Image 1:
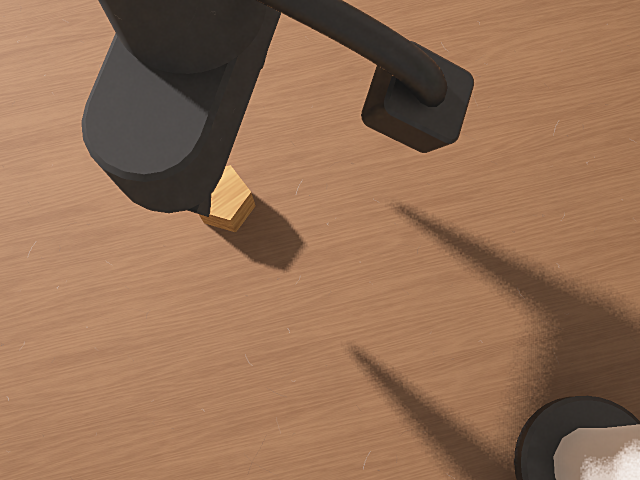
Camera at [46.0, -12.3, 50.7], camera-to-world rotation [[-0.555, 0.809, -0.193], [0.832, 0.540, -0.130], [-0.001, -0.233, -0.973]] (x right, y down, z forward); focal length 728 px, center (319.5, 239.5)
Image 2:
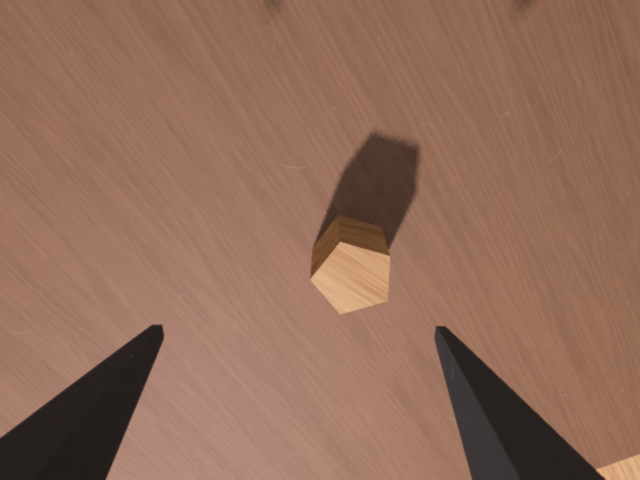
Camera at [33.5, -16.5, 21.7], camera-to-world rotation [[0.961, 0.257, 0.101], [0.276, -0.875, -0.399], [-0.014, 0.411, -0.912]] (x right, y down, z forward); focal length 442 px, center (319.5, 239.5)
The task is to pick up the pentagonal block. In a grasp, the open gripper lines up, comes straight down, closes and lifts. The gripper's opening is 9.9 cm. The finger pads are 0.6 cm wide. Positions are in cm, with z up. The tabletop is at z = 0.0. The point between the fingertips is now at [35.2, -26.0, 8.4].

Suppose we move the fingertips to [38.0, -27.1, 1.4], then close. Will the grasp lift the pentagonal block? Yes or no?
Yes
